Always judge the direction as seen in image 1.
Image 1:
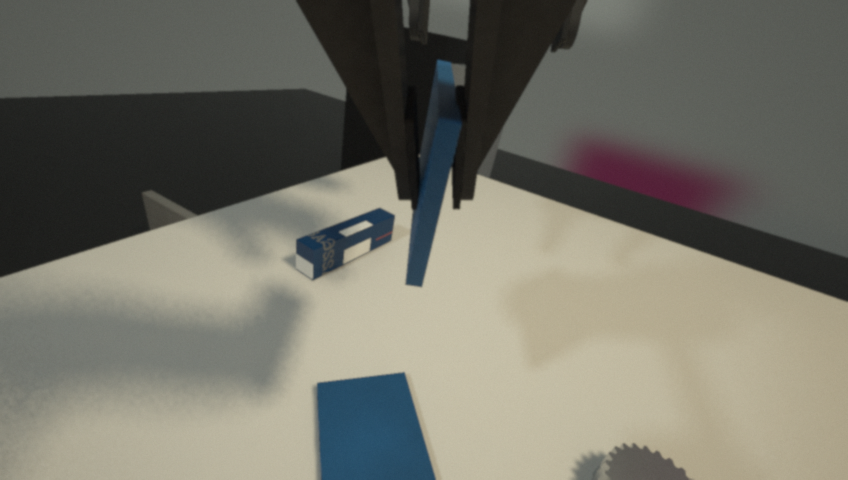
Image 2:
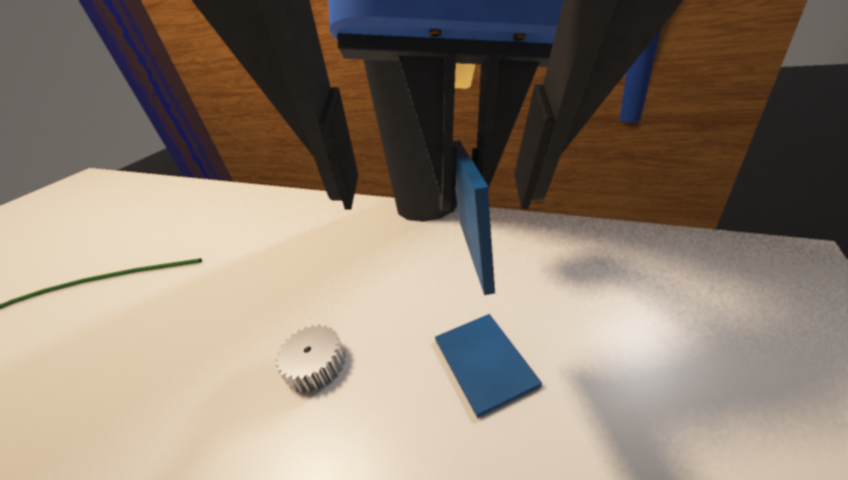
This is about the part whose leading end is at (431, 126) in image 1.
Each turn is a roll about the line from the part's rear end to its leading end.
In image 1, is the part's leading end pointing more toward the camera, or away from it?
away
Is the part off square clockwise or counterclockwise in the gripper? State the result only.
clockwise
